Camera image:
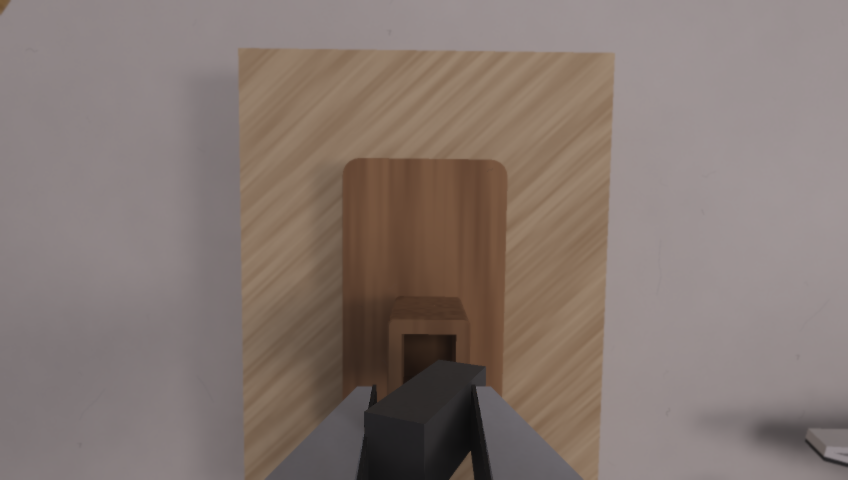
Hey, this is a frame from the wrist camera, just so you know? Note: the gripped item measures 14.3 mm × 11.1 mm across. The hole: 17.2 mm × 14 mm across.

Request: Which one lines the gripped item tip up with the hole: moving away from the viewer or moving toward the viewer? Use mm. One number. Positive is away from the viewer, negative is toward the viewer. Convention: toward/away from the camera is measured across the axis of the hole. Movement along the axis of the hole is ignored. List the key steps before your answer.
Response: Tip at [461, 394], hole at [428, 367]
Gap along the axis ≈ 17.5 mm
Pushed straight in, it lands at [456, 367]
Its miss has a component of 4.0 px away from the viewer
Scale that way ≈ 3.79 px/mm
Offset = 4.0 / 3.79 = 1.1 mm
Answer: -1.1
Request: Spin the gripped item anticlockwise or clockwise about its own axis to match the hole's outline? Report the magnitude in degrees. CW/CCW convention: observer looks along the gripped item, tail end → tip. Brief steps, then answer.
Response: Across its tip, its midline runs from [438, 390] to [485, 398]
Matched to the hole, that would run from [438, 390] to [485, 399]
So it's rolled about 1° anticlockwise
Answer: Clockwise, 1°
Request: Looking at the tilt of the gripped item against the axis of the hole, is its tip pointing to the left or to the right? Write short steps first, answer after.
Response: Tip at [461, 394]
30 mm back along its center line: [398, 456]
If it were straight, that would be at [476, 468]
The difference has a component of 76.7 px to the left
At about 6.17 px/mm, that's 76.7 / 6.17 = 12.4 mm
Its tail end leans asin(12.4 / 30) = 24° that way, so its tip points to the right
Answer: Right
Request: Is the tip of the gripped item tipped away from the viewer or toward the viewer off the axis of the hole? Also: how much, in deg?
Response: Away, 4°
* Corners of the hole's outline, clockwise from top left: [401, 333], [456, 334], [455, 399], [401, 399]
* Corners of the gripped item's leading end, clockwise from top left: [438, 359], [486, 366], [485, 430], [438, 421]
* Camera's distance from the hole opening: 12.8 cm
